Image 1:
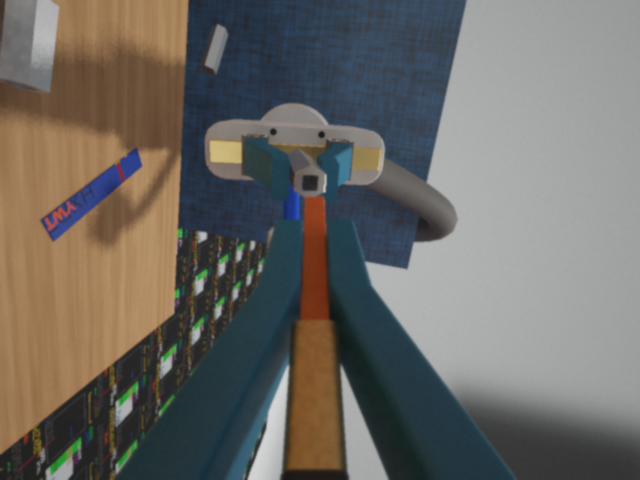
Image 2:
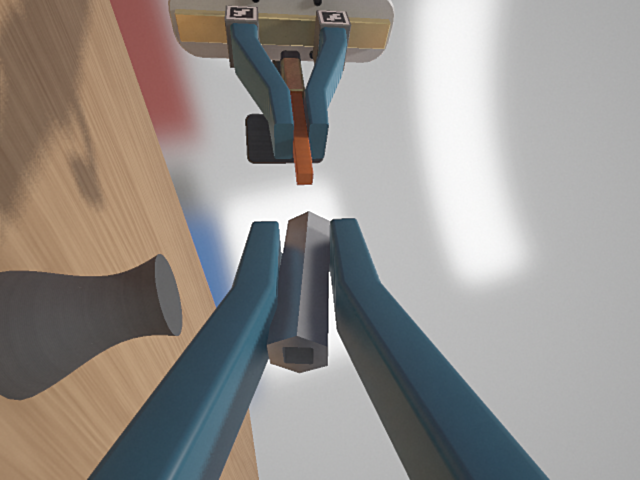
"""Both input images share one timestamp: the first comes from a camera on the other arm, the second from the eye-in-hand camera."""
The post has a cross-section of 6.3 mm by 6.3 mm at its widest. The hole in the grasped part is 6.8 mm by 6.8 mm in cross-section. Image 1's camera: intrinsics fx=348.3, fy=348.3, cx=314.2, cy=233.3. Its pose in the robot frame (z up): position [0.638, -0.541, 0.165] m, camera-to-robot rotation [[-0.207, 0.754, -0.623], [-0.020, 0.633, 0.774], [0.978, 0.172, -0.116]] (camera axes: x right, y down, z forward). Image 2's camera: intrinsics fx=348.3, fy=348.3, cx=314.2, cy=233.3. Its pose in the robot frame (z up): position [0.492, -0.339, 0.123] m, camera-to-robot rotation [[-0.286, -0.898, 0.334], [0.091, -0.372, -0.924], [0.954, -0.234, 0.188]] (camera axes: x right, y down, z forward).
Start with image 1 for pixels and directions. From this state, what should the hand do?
Tilt the grasped part's back end 9° right and 14° to the near side, pivoting on its leading end. Roll it 5° clockwise, as seen from its back end. Move the grasped part 2 mm right and 8 mm to the near side. Then guide it straight on.
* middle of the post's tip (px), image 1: (314, 204)
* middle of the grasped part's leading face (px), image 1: (310, 183)
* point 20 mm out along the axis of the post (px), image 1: (314, 176)
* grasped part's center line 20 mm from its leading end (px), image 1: (303, 172)
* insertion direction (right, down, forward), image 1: [0.00, 0.60, -0.80]
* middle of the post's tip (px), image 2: (305, 179)
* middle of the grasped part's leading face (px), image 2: (309, 229)
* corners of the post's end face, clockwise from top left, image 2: (297, 173), (313, 173), (312, 185), (296, 185)
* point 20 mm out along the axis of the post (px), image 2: (310, 220)
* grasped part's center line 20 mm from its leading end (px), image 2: (305, 275)
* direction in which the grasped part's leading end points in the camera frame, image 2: [0.04, -0.64, 0.77]
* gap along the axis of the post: 30 mm
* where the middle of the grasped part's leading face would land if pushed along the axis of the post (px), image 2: (301, 164)
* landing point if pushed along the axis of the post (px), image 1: (309, 223)
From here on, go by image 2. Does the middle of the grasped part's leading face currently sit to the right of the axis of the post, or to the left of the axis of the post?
left
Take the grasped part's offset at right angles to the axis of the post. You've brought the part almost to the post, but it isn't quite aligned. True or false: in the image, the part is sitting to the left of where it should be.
True
